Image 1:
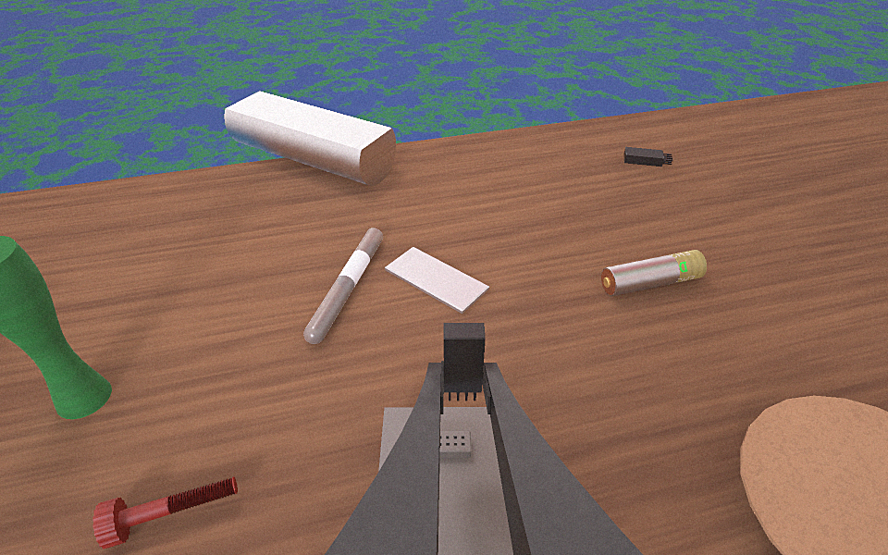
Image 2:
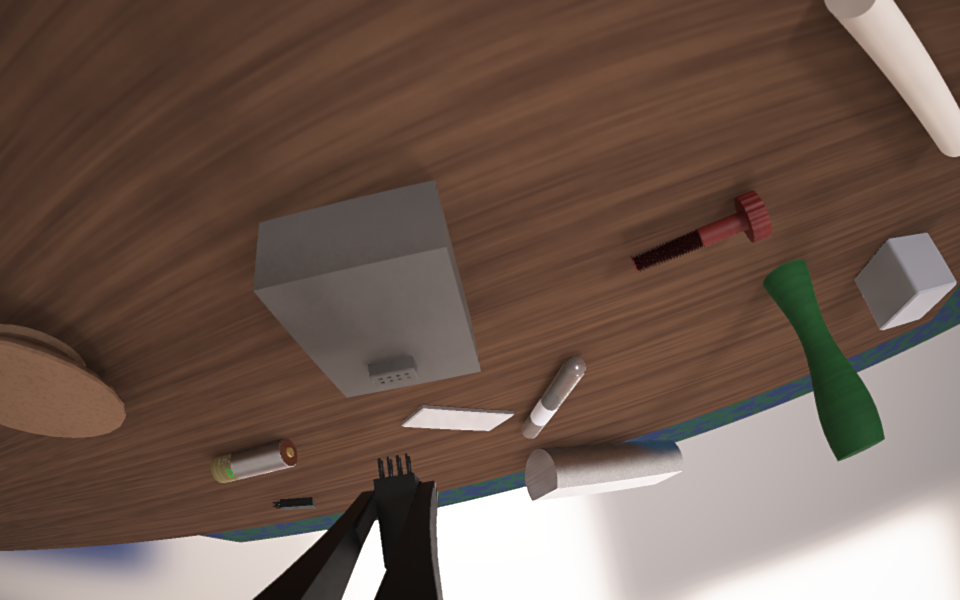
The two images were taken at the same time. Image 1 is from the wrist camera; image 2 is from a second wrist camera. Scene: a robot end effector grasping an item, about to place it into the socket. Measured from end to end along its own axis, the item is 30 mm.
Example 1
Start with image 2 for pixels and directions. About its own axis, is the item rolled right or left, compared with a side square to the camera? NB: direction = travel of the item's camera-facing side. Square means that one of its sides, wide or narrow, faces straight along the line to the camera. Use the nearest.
Left

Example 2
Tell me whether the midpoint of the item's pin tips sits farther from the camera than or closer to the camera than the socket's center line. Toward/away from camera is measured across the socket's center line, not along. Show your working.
Image 2: leading end at [393, 457], socket at [394, 378]
Image 1: leading end at [462, 396], socket at [451, 440]
Let g be the gap along the axis, d the offset away from image 2's camera, and s the offset to the right in image 2
s ≈ -2.7 mm
In image 2 it looks 21.2 mm out along the axis: 0.91 g + 0.42 d = 21.2
In image 1 it looks 13.0 mm out along the axis: 0.53 g + 0.83 d + 0.16 s = 13.0
Solving: g = 22.4 mm, d = 1.9 mm
Answer: Farther

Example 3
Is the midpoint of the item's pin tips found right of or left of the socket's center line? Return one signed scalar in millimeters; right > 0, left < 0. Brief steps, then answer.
Leading end at [393, 457], socket at [394, 378]
Gap along the axis ≈ 22.5 mm
Pushed straight in, it lands at [385, 382]
Its miss has a component of 9.5 px left
Scale that way ≈ 3.5 px/mm
Offset = 9.5 / 3.5 = 2.7 mm
Answer: -2.7
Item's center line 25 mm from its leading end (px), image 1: [463, 342]
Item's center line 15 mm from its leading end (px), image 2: [400, 511]
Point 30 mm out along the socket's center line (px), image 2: [407, 481]
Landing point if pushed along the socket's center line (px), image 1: [460, 437]

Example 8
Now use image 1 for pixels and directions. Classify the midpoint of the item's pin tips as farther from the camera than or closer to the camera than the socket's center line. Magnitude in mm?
Farther, 1.4 mm
